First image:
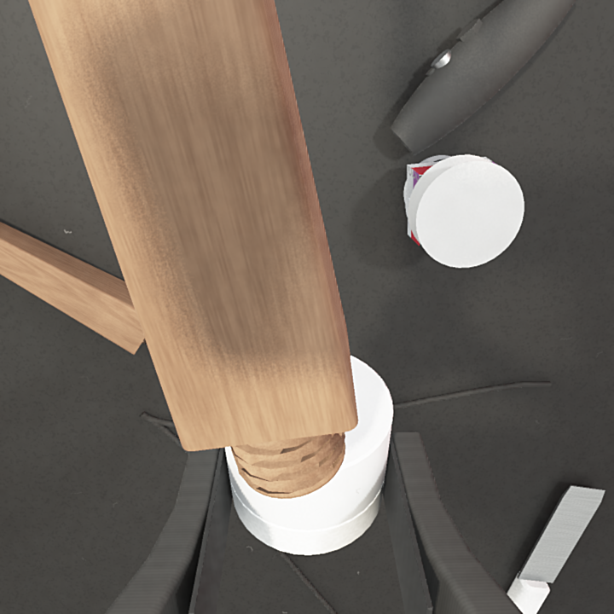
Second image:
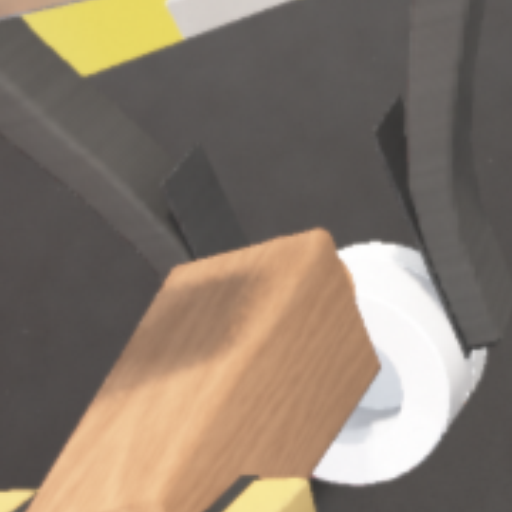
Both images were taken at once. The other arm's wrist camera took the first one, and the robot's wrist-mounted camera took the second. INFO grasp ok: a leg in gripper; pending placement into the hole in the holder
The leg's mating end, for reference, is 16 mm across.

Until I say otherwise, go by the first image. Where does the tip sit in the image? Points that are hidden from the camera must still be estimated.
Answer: [292, 453]
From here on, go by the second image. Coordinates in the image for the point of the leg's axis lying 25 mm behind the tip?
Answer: [261, 348]
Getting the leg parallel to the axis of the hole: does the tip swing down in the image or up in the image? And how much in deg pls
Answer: 0°
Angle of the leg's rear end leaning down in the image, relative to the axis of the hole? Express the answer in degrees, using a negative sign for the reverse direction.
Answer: 0
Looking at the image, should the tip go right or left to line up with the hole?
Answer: right
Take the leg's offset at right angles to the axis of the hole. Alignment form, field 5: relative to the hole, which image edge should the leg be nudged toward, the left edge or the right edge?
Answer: Right edge
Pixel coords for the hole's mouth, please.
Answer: [342, 389]
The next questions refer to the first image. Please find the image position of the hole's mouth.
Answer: [306, 401]
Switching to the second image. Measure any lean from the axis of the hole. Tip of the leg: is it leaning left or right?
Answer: Left.
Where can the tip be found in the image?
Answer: [298, 290]
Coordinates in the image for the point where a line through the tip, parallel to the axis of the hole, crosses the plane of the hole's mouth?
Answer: [315, 275]
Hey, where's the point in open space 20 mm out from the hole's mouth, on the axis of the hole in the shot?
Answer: [295, 441]
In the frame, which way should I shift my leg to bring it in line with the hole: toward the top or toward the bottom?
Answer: bottom
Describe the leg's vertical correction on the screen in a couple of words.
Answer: Move it down
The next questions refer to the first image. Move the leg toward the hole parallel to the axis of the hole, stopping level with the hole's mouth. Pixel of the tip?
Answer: [293, 483]
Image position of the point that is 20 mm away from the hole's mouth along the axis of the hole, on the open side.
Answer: [305, 310]
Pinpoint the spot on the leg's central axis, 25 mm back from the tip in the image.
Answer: [253, 312]
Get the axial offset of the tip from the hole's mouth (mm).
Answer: 7.0
